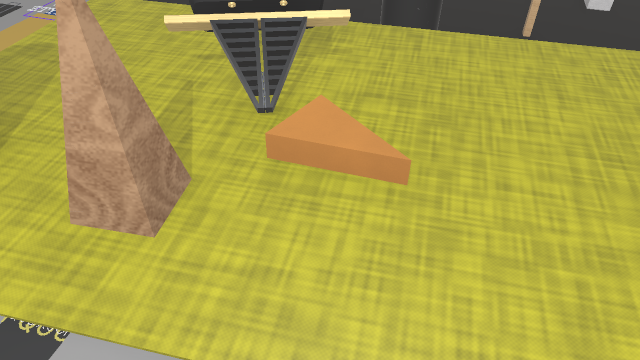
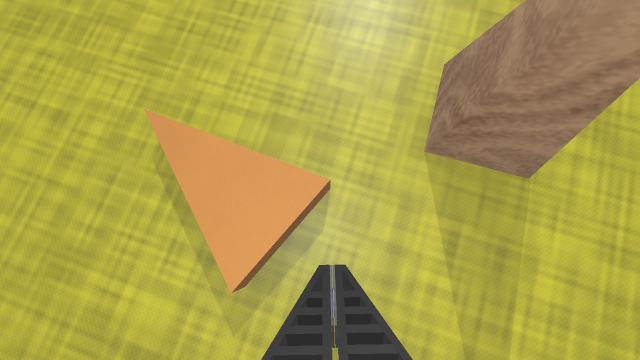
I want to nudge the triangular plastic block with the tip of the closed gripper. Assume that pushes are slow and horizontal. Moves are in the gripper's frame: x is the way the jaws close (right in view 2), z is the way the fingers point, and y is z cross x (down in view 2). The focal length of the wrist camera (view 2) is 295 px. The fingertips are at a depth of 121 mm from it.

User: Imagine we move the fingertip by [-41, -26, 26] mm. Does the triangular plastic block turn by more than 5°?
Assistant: No
